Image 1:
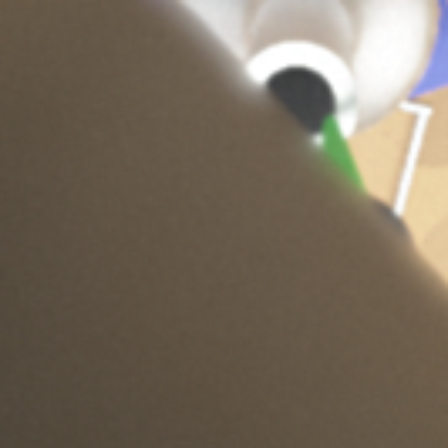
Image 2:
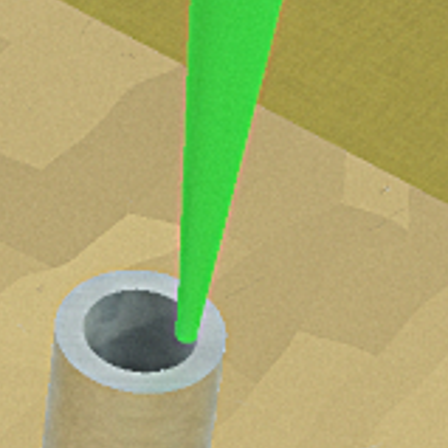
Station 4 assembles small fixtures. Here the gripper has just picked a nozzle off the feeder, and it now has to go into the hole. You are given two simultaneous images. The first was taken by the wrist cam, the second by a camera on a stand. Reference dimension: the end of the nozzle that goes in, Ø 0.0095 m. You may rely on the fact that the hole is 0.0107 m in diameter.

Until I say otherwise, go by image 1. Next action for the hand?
Shift the nozzle 4.7 mm to the left and 1.9 mm toward the top of the picture. Then slide it straight in.
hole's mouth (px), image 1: (296, 103)
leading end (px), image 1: (332, 123)
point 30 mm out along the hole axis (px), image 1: (291, 163)
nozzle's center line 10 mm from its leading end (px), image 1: (333, 142)
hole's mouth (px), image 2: (140, 330)
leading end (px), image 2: (186, 335)
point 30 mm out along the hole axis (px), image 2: (170, 91)
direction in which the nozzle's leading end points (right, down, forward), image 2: [-0.07, 0.76, 0.65]
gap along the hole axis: 3.0 mm
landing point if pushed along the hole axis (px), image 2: (183, 358)
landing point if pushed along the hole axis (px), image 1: (332, 118)
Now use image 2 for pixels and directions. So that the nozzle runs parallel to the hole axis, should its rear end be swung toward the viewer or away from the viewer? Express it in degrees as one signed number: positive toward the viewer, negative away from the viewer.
-1
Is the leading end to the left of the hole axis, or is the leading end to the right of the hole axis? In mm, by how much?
right, 4.2 mm
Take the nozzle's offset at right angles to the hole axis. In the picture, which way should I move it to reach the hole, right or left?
left
